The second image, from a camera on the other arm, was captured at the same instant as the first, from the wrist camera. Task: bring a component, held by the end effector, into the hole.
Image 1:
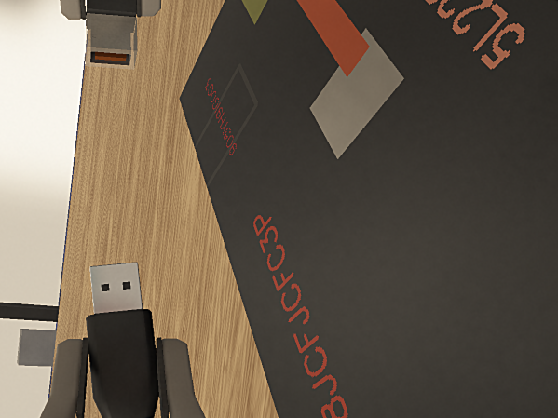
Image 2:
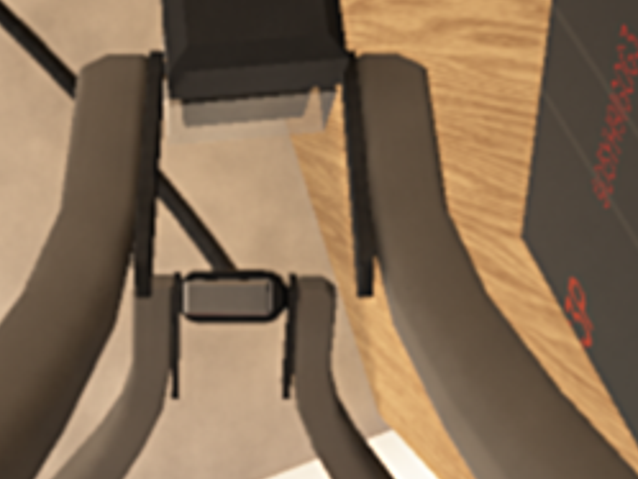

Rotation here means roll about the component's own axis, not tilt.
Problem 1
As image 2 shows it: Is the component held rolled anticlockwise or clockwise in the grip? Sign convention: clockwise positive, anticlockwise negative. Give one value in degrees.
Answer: -1
